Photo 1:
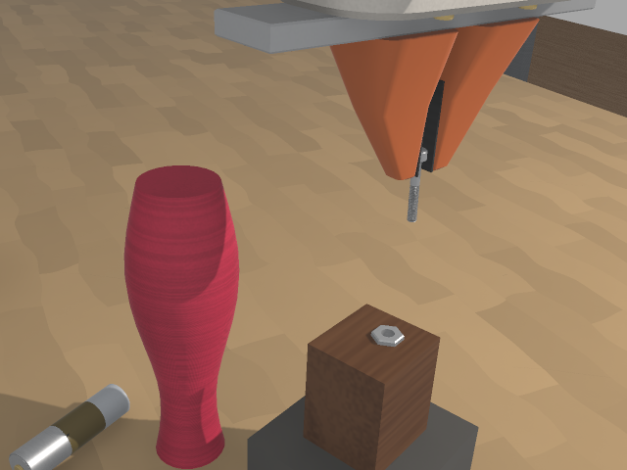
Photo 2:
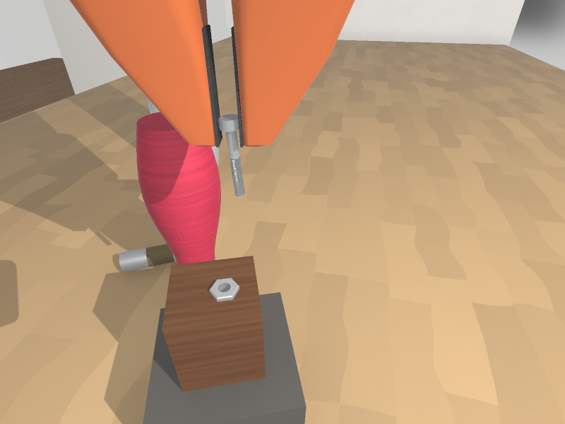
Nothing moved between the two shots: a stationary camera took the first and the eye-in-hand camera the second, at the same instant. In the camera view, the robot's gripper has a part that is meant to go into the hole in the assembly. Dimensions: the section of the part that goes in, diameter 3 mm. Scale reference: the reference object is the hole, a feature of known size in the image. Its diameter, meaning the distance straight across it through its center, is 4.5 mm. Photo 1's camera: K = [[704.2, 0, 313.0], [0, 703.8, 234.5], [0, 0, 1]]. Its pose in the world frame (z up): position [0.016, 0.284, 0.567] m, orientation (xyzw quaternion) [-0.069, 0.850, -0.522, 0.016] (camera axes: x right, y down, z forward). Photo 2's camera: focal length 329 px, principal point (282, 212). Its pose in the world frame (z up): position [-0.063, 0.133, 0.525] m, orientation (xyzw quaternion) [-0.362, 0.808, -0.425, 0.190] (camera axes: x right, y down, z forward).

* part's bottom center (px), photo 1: (411, 220)
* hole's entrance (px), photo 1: (387, 333)
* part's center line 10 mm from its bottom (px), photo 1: (414, 190)
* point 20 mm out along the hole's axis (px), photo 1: (393, 279)
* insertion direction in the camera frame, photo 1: [-0.05, 0.89, 0.45]
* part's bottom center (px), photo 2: (240, 194)
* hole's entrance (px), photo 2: (224, 287)
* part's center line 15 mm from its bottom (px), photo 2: (233, 147)
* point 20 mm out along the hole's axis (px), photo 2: (218, 244)
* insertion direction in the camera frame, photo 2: [0.00, 0.82, 0.57]
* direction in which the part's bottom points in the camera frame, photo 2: [0.05, 0.82, 0.57]
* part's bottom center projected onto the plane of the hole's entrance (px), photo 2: (247, 282)
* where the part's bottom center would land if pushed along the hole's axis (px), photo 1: (399, 321)
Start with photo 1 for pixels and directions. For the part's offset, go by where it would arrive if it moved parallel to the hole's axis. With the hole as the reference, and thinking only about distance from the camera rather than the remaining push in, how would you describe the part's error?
Further from the camera than the target
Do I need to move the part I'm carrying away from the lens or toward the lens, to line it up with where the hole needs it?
I need to move it toward the lens.
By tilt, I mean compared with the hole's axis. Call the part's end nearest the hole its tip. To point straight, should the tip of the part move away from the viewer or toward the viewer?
toward
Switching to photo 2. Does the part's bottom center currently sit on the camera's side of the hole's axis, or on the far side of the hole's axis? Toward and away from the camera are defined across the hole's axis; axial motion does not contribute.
far side
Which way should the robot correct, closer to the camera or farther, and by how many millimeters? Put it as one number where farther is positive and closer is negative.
-0.8 mm
